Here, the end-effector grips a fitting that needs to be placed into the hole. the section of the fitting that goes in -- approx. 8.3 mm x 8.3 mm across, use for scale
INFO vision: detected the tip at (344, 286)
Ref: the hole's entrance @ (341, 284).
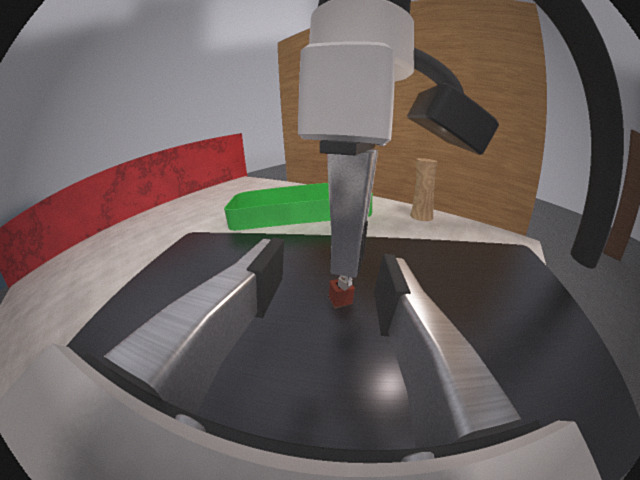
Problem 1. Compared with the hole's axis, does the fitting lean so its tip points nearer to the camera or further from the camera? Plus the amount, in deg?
Can't tell exactly from this view: somewhere between 14 deg nearer and 17 deg further. I'd look again from closer, or from another side.

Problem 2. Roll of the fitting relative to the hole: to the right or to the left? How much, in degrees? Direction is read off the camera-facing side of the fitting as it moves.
Unclear from this view: somewhere between 2 deg right and 44 deg right. A closer look or another angle would help.

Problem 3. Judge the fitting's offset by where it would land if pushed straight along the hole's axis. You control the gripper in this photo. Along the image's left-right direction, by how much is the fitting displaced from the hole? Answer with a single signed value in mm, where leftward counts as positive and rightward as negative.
-2.5 mm

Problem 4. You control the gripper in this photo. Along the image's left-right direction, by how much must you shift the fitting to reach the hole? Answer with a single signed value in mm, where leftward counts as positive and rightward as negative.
+2.5 mm

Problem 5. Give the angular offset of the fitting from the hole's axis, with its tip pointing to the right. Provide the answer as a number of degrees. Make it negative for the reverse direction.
1

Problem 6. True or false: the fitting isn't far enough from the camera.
True

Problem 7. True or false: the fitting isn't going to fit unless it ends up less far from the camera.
False

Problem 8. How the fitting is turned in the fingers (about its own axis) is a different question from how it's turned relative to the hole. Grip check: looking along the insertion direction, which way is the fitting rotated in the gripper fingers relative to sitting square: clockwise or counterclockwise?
Clockwise

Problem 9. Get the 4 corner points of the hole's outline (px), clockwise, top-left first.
(335, 282), (344, 280), (348, 286), (339, 288)

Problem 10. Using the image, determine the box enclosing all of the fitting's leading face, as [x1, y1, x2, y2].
[338, 282, 351, 290]

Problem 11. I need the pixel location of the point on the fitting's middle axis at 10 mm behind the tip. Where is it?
(345, 277)

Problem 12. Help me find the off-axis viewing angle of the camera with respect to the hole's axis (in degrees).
54 deg

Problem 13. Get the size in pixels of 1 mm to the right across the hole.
1.1

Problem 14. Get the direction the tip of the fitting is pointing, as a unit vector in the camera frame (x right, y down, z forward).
[-0.02, 0.84, 0.55]

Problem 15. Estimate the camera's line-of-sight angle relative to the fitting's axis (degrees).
48 deg

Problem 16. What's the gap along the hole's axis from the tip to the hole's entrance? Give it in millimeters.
0.7 mm

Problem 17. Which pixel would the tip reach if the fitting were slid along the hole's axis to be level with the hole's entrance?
(344, 287)

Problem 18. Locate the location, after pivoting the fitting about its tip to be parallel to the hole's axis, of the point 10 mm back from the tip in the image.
(345, 276)
